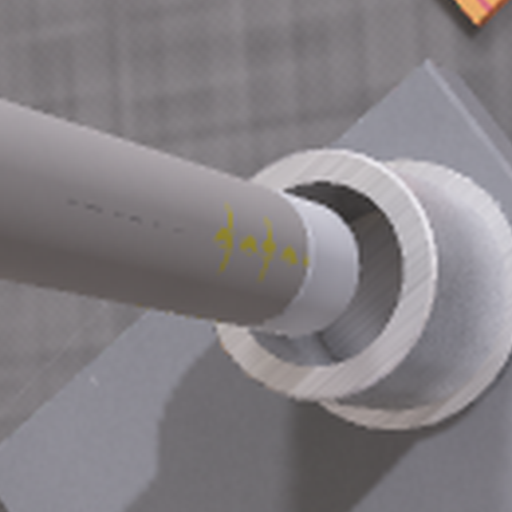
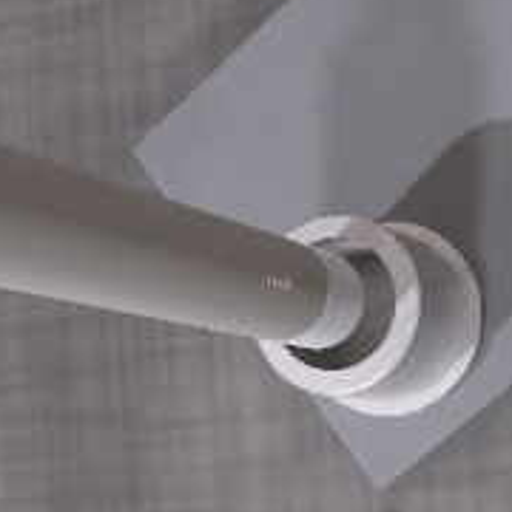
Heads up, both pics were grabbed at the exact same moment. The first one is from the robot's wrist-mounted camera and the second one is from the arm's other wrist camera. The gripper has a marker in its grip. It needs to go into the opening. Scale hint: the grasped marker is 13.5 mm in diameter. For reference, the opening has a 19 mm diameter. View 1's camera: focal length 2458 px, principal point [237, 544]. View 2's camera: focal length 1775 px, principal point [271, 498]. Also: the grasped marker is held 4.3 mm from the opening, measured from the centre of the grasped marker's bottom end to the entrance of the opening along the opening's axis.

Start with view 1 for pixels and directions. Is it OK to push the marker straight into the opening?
Yes. It's lined up and straight, so slide it straight in.
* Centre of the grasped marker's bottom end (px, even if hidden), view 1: [300, 269]
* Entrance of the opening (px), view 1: [316, 274]
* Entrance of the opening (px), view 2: [332, 303]
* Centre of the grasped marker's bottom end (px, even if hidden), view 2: [321, 301]
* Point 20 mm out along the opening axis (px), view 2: [275, 288]
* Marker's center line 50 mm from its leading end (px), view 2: [151, 256]
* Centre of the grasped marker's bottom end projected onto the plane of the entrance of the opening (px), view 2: [332, 304]
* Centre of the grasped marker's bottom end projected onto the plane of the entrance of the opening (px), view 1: [316, 274]
